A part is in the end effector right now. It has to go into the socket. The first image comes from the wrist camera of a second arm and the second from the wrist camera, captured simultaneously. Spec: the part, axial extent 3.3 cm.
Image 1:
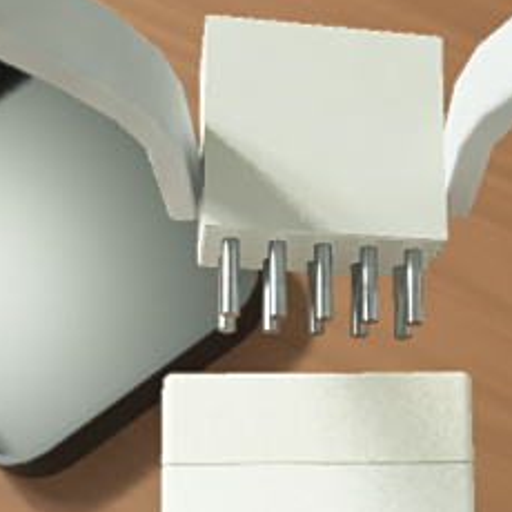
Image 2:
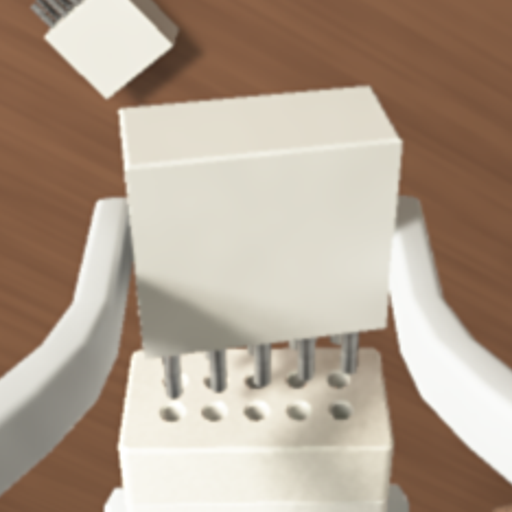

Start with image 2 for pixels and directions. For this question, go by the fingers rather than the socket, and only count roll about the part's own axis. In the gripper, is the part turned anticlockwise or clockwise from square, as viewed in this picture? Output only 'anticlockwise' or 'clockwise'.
anticlockwise
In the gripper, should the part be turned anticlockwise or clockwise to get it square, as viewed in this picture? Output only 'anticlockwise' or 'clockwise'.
clockwise
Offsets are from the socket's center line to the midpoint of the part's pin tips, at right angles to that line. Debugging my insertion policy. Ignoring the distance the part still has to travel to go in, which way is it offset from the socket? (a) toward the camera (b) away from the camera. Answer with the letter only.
a
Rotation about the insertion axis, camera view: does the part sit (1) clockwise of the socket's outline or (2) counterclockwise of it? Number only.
2
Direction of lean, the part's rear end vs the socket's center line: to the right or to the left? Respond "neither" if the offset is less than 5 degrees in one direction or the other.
neither
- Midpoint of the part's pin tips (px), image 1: x=319, y=326
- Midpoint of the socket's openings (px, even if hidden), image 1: x=317, y=392
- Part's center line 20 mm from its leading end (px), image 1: x=318, y=157
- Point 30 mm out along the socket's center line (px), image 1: x=315, y=142
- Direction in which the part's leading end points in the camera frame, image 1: [0.01, 0.99, -0.15]
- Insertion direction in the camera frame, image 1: [0.01, 0.99, -0.15]
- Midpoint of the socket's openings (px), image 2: x=256, y=395
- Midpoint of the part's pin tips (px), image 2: x=258, y=365
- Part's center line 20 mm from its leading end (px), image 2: x=257, y=227
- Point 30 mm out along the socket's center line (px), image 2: x=254, y=194
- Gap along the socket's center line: 7.1 mm
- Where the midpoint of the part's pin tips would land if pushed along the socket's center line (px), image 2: x=259, y=407
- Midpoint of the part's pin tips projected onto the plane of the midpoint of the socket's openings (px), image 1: x=320, y=388
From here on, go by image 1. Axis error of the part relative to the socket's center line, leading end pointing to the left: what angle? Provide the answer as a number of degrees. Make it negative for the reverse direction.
0
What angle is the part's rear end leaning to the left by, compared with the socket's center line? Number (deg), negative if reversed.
0
